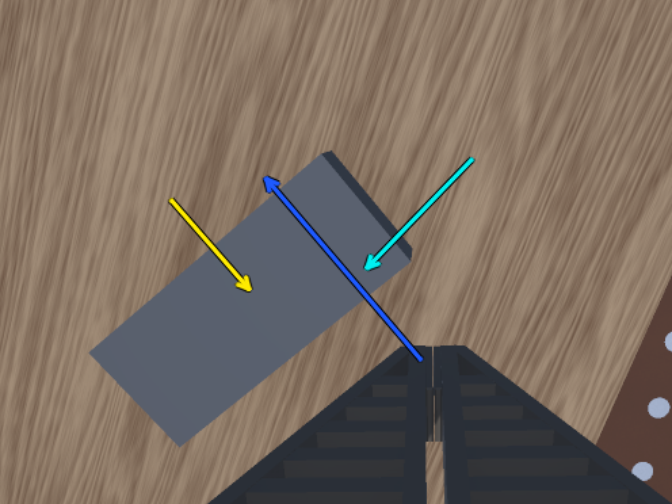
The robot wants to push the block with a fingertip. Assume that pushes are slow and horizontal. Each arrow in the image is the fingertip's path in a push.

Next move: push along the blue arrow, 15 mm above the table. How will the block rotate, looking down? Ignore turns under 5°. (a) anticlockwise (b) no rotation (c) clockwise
a
